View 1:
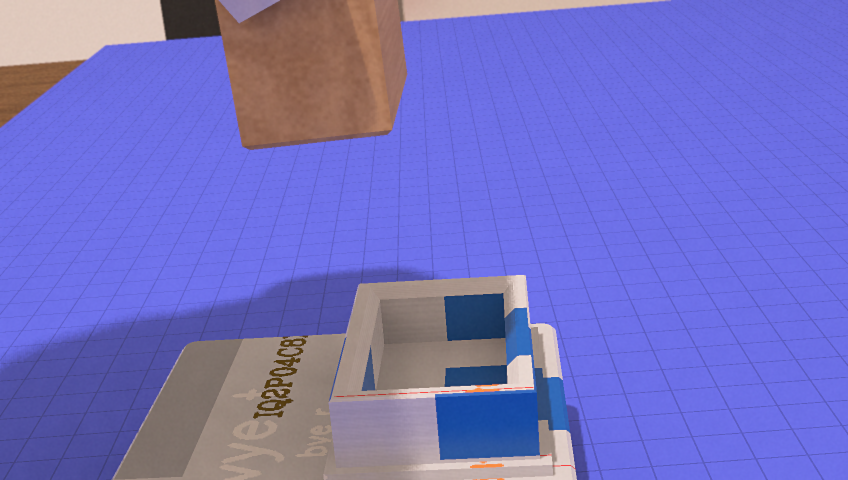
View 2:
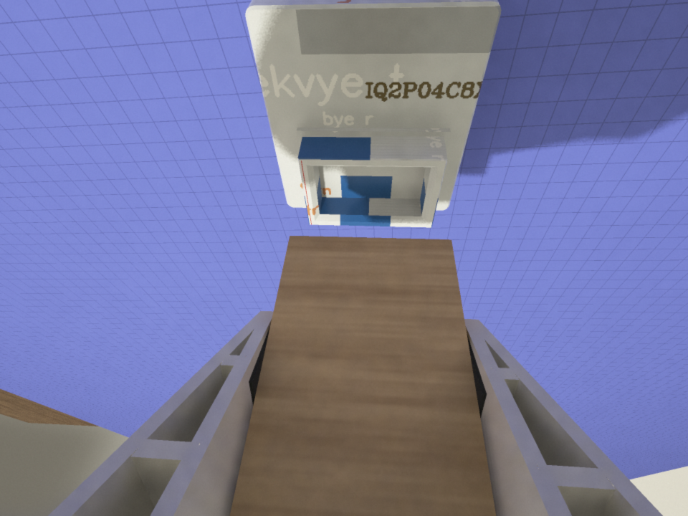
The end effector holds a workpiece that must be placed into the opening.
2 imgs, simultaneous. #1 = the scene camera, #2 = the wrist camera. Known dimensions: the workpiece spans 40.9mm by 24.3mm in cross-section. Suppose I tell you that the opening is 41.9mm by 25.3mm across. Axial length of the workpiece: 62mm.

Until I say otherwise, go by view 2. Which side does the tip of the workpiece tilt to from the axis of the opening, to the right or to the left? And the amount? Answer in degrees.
0°
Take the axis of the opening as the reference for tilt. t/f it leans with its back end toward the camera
true
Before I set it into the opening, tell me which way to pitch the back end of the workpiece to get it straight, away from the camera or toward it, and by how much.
Away from the camera by 3°
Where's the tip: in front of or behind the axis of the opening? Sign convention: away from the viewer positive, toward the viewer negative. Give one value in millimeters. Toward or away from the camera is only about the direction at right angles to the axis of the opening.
-15
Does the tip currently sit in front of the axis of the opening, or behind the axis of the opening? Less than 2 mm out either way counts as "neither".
in front
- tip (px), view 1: (332, 112)
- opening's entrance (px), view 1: (437, 330)
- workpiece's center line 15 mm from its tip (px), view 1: (319, 27)
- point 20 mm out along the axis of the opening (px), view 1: (429, 230)
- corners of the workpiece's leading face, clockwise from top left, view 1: (287, 94), (402, 80), (387, 134), (250, 150)
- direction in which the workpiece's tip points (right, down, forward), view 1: [0.13, 0.93, 0.34]
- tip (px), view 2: (368, 264)
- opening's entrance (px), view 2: (370, 196)
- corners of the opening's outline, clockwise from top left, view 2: (312, 169), (431, 171), (421, 220), (319, 217)
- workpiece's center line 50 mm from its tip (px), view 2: (363, 465)
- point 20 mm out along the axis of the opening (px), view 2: (369, 236)
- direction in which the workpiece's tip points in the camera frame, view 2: [0.06, -0.77, 0.63]
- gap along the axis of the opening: 43 mm
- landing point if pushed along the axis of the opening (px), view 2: (371, 164)
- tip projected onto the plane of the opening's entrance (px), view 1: (356, 334)
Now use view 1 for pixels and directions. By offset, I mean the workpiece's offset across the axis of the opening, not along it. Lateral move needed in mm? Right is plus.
15 mm
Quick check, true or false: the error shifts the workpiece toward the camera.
False
